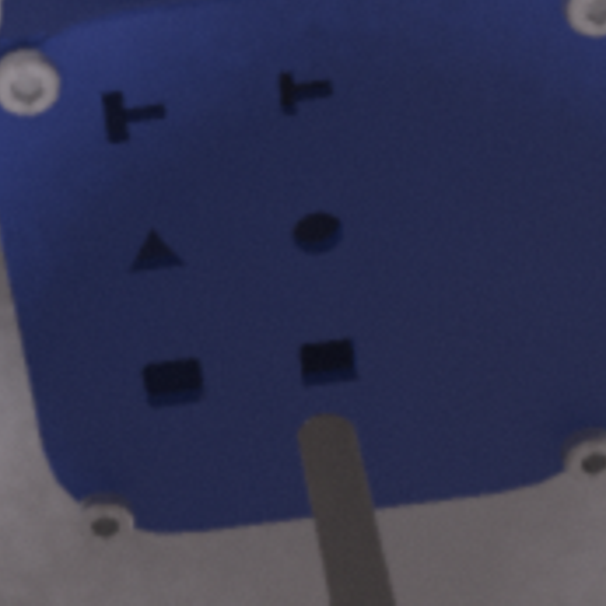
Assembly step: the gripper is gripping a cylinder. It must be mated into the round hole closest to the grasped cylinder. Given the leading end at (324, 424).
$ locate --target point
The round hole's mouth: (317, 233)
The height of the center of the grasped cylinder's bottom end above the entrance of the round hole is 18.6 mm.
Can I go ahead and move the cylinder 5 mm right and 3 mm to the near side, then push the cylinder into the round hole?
Not yet. Tilt the cylinder's back end 3 degrees right and 5 degrees to the near side, pivoting on its leading end. Then make that move, and slide it straight in.
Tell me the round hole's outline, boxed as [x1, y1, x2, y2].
[291, 212, 343, 254]
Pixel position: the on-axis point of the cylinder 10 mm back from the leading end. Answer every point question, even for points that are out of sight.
(349, 539)
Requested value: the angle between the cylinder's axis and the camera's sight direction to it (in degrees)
55
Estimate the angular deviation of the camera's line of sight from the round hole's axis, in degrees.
43
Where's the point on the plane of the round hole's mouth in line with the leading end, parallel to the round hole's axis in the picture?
(281, 269)
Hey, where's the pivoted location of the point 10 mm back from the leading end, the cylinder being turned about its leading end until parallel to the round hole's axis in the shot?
(353, 530)
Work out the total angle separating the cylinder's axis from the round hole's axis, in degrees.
6
